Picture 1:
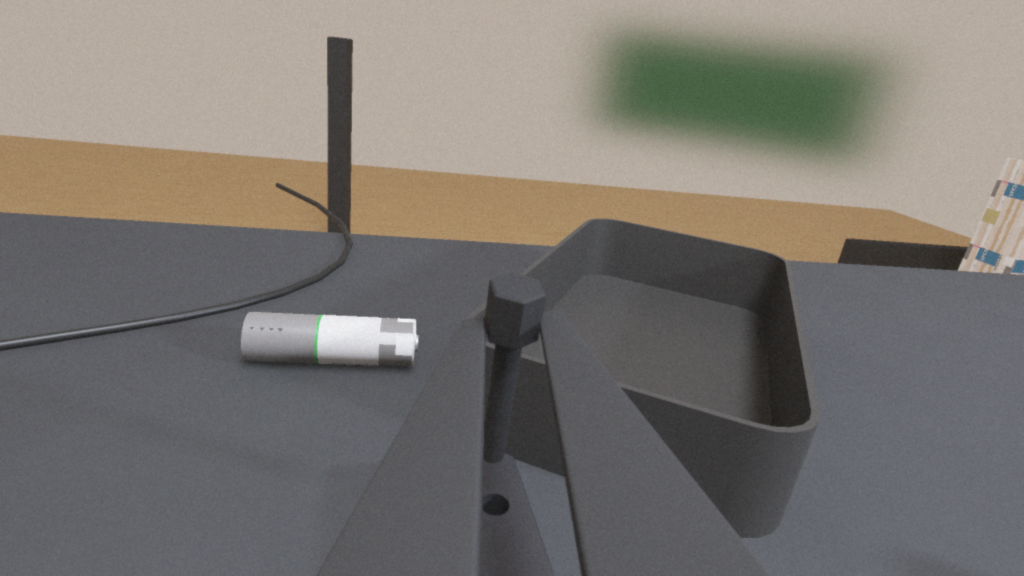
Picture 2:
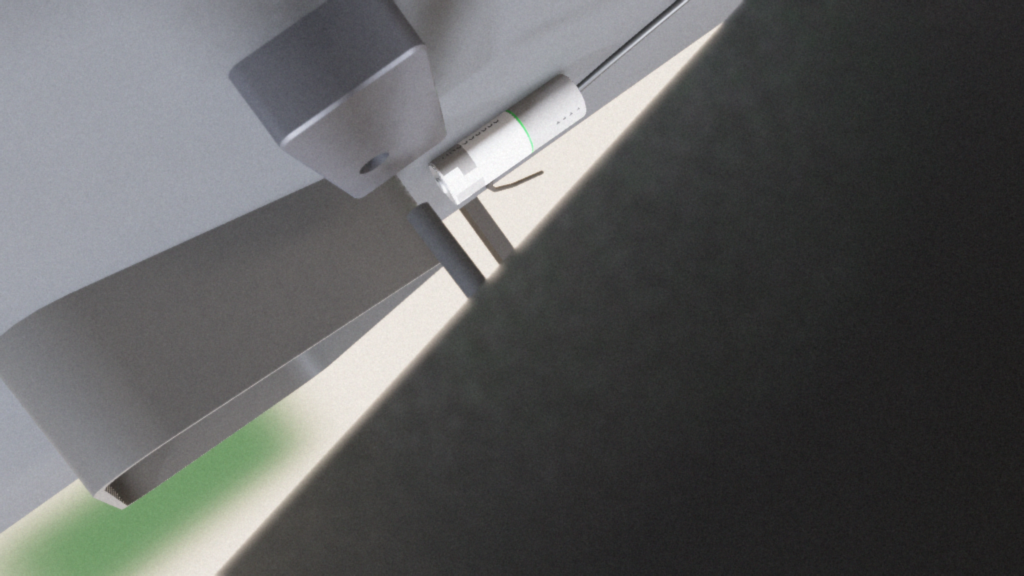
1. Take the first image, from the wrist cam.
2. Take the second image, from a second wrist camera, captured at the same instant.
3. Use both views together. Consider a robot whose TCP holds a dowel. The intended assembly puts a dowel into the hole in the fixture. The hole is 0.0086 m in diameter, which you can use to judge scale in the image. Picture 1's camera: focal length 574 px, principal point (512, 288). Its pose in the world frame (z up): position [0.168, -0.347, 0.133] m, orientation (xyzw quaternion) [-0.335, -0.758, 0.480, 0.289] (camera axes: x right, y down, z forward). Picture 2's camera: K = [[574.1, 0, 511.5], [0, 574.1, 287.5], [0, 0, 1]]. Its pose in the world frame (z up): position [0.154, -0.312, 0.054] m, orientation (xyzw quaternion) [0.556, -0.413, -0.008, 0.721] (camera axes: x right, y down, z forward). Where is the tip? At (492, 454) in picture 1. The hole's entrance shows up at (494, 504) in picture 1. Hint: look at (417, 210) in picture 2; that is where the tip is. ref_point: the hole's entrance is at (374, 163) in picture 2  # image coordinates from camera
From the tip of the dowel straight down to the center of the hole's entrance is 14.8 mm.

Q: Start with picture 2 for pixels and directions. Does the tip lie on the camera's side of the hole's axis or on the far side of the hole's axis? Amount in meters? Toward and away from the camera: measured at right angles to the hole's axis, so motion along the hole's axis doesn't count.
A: far side, 0.0035 m

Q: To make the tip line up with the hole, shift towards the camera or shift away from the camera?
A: towards

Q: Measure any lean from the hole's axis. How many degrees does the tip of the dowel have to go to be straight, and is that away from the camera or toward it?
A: 9°, toward the camera

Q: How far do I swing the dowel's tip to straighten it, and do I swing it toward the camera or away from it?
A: 9°, toward the camera

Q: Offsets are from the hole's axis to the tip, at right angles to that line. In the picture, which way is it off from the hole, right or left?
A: right

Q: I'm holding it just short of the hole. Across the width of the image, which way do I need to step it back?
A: To the left.
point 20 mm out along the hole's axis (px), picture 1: (502, 446)
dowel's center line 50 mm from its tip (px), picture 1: (515, 303)
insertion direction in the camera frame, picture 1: [-0.12, 0.92, 0.37]
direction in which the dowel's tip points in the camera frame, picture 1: [-0.13, 0.85, 0.51]
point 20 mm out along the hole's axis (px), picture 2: (423, 230)
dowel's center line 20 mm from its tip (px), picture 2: (465, 273)
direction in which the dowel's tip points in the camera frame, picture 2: [-0.61, -0.79, 0.11]
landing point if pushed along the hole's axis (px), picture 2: (382, 162)
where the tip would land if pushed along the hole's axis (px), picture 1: (486, 495)

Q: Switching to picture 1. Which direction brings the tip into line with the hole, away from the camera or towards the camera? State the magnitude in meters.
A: towards, 0.0029 m

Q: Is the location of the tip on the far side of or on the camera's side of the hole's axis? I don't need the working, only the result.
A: far side
